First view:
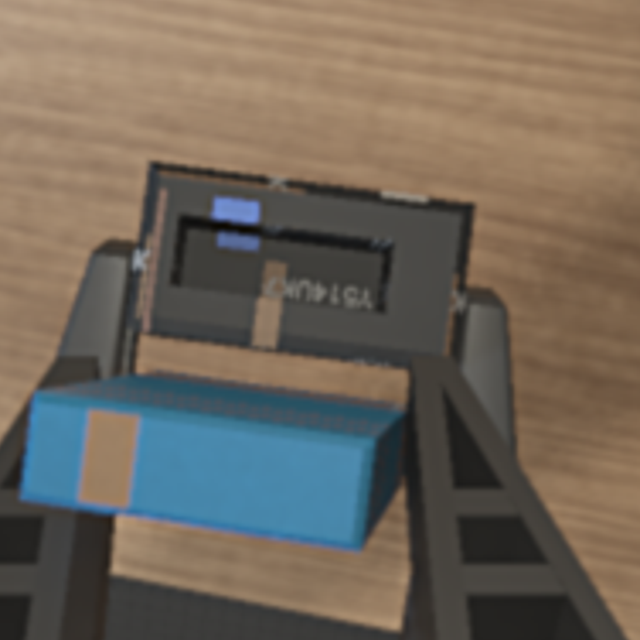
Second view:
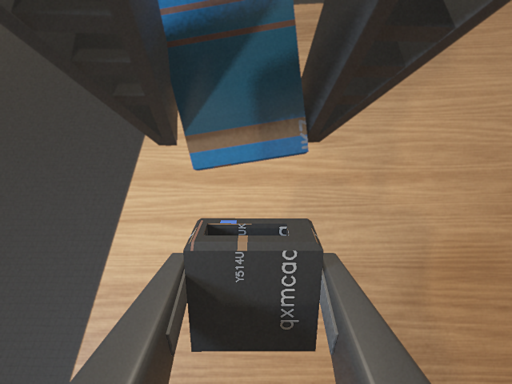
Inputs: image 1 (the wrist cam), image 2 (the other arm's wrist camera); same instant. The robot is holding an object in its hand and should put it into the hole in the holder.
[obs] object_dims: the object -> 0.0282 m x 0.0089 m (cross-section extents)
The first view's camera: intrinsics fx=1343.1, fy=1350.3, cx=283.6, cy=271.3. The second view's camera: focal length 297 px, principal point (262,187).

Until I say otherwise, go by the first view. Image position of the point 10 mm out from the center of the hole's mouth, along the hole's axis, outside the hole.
(282,257)

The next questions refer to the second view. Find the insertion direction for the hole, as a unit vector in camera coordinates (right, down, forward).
[-0.01, 0.95, 0.31]

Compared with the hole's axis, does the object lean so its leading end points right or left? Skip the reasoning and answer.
Right

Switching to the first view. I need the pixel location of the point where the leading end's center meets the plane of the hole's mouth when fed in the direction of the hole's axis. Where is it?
(278,418)

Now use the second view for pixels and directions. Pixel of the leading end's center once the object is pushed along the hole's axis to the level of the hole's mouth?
(251,260)

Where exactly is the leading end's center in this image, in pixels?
(251,158)

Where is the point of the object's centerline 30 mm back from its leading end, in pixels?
(228,27)

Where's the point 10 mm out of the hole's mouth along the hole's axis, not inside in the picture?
(246,202)

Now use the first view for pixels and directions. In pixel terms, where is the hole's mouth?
(282,263)

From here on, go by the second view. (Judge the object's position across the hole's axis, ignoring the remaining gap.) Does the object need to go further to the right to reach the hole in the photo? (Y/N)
N

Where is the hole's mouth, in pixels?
(246,229)

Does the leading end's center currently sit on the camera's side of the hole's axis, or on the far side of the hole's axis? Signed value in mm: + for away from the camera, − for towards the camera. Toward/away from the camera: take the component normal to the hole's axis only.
-20

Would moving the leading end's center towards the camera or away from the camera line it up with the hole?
Away

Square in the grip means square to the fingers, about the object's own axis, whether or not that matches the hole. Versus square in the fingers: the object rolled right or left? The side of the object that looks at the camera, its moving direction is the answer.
Left

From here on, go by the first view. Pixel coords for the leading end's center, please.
(279,427)

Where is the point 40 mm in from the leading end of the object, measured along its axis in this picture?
(194,469)

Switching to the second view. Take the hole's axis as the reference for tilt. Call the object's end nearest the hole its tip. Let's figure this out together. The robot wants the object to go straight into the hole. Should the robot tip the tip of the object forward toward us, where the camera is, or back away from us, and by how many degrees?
Forward toward us, 4 degrees.

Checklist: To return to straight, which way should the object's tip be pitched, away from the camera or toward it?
The tip should be pitched 4° toward the camera.

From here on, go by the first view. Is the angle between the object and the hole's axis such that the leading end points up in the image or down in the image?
Up
